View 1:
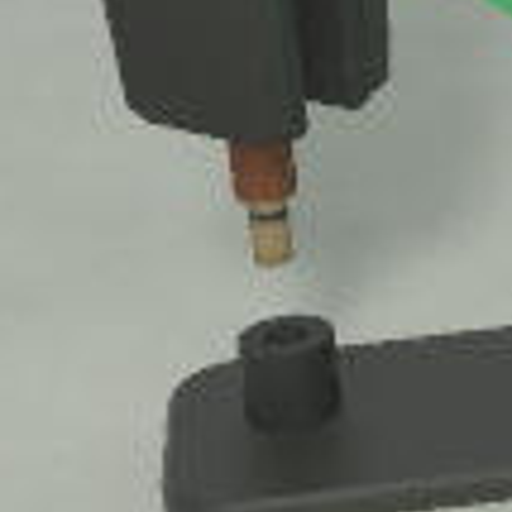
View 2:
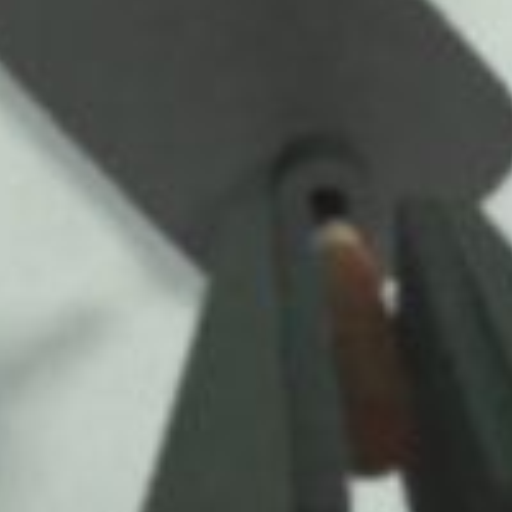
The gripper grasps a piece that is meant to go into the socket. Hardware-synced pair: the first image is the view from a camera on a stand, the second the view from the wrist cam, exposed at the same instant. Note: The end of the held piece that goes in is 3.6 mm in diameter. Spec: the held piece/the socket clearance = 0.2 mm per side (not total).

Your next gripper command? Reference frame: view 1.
It's lined up and straight, so slide it straight in.
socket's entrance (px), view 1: (285, 335)
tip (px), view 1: (273, 259)
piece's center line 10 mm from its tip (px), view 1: (261, 159)
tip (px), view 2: (334, 244)
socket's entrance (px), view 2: (325, 210)
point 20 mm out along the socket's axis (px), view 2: (342, 306)
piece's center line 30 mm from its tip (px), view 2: (368, 428)
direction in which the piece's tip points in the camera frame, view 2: [-0.01, -0.11, 0.99]
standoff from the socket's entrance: 7.7 mm
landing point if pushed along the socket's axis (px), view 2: (328, 210)
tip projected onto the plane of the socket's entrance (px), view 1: (283, 336)

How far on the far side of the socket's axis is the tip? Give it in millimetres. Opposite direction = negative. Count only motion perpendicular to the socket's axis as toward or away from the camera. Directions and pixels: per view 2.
0.1

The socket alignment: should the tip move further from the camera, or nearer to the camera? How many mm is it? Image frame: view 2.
nearer, 0.1 mm
